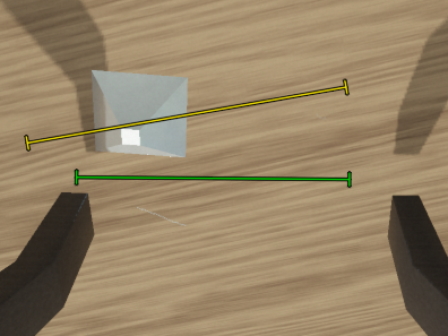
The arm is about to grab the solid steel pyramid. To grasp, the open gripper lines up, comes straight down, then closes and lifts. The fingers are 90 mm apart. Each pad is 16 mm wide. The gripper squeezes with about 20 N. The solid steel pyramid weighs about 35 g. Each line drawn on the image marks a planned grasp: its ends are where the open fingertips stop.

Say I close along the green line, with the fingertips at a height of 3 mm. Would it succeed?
No.
